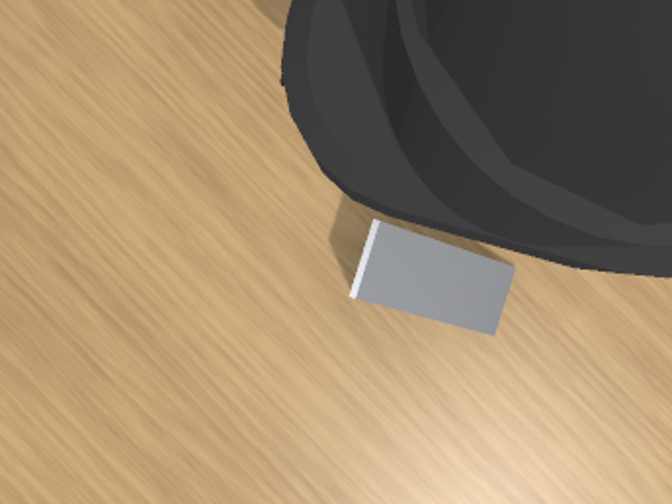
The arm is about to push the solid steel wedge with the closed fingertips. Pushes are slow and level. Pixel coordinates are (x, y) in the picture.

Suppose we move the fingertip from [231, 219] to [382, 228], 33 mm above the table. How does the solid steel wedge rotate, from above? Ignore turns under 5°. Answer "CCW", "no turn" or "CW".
CW
